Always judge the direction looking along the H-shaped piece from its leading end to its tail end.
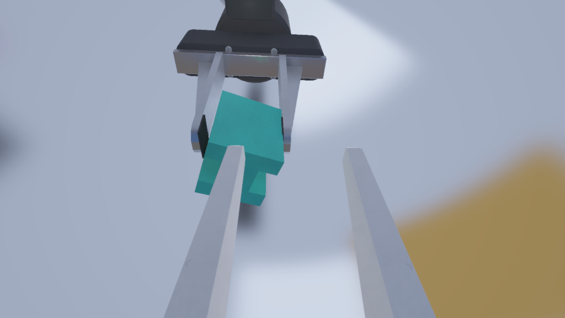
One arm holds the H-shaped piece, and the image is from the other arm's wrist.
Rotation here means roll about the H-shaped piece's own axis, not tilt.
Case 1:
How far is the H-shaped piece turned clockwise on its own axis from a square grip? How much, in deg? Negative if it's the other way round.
19
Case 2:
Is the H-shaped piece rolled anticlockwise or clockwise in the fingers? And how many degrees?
clockwise, 19°
